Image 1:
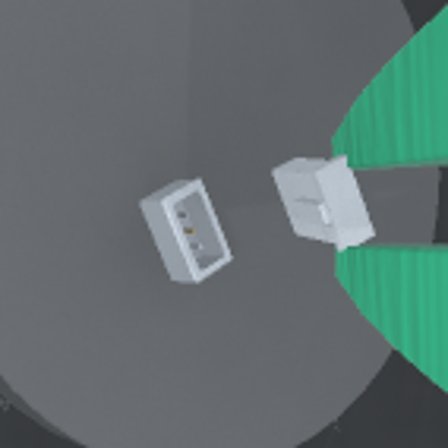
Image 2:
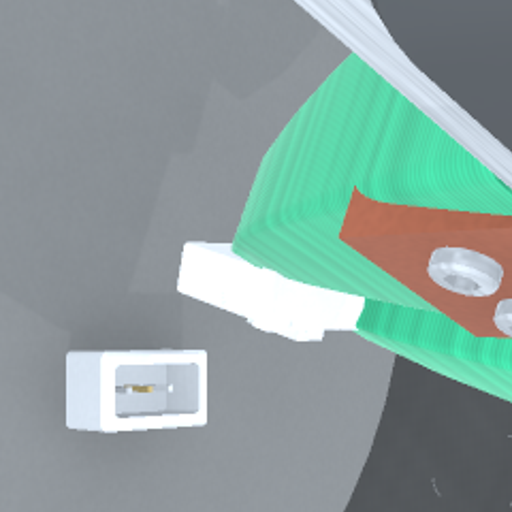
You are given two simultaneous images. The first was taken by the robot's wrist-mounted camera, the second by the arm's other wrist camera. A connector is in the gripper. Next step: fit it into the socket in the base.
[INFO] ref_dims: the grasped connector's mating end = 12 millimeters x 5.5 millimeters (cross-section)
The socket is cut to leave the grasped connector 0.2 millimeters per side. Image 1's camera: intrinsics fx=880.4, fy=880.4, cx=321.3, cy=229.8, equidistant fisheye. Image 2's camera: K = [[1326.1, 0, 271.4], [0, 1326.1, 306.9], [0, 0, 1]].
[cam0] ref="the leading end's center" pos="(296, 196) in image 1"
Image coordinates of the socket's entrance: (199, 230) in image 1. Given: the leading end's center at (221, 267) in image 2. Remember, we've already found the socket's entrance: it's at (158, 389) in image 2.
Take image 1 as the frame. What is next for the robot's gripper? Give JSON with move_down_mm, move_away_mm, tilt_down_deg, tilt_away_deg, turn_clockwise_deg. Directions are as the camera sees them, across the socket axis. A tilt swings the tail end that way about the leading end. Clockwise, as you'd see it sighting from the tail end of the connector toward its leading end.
{"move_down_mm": 5.2, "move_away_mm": -12.7, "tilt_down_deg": -6, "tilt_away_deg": 13, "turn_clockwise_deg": 1}
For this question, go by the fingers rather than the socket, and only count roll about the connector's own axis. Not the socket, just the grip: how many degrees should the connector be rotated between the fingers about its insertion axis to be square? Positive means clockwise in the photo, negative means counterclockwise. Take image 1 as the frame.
24°
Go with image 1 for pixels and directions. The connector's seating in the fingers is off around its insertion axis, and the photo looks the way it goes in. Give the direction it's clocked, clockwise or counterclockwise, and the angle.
counterclockwise, 24°
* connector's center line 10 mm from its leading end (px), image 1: (327, 201)
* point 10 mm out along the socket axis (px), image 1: (236, 230)
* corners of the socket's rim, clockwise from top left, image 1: (172, 204), (198, 189), (225, 255), (200, 272)
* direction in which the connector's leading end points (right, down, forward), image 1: [-0.51, -0.11, 0.85]
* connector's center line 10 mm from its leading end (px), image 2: (283, 289)
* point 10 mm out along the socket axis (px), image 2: (216, 393)
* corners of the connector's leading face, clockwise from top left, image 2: (182, 241), (265, 244), (257, 292), (174, 291)
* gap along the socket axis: 10 mm
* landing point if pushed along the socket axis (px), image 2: (162, 270)
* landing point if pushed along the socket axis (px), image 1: (257, 198)
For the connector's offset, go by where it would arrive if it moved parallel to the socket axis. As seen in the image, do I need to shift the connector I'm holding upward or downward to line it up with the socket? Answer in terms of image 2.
downward
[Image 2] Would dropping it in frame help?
Yes
